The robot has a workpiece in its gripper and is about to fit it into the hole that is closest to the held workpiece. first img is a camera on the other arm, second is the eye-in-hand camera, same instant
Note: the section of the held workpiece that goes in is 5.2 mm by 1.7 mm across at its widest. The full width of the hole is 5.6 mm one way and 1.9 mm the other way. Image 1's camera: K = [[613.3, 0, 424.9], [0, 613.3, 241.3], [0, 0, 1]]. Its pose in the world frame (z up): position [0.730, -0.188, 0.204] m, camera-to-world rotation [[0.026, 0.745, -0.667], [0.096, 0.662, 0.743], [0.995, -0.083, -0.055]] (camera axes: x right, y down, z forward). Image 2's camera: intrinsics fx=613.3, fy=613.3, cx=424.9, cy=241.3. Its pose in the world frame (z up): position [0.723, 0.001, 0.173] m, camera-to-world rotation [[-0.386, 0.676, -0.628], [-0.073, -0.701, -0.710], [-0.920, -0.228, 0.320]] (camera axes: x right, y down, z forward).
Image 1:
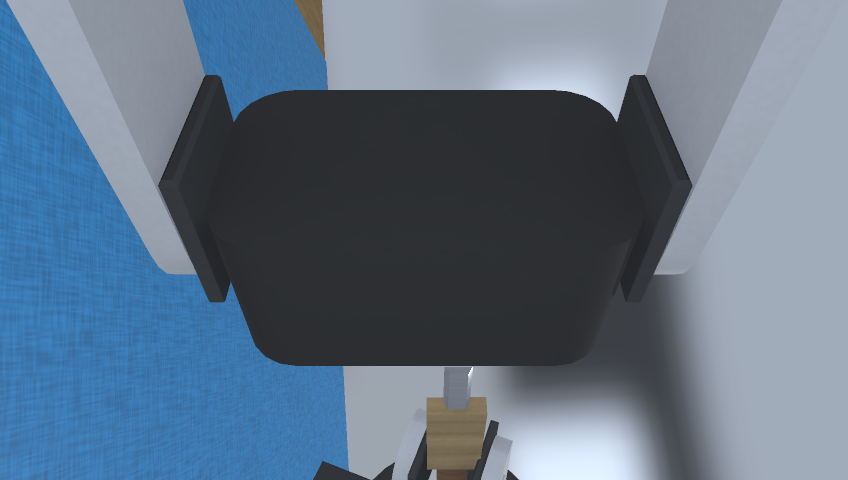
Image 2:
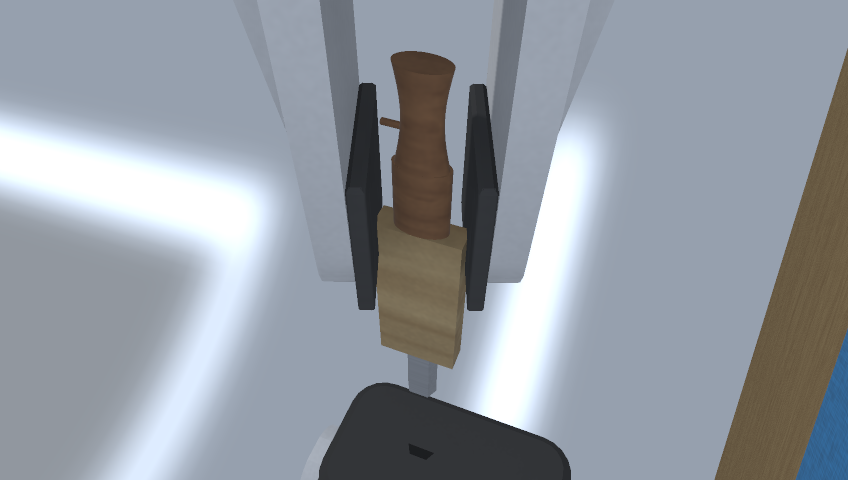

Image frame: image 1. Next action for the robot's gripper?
It's lined up and straight, so guide it straight in.
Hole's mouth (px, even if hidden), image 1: [465, 284]
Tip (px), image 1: [458, 370]
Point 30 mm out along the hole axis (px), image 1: [457, 384]
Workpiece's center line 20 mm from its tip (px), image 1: [455, 421]
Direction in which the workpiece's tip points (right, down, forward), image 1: [-0.01, -0.67, -0.74]
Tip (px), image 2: [420, 390]
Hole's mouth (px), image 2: [419, 452]
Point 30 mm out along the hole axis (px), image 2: [421, 375]
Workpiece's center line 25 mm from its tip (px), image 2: [421, 301]
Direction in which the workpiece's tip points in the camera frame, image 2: [-0.01, 0.68, 0.74]
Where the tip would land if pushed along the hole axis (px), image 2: [419, 452]
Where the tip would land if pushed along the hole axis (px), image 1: [465, 284]
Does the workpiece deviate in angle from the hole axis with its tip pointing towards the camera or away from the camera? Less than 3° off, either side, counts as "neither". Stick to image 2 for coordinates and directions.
neither
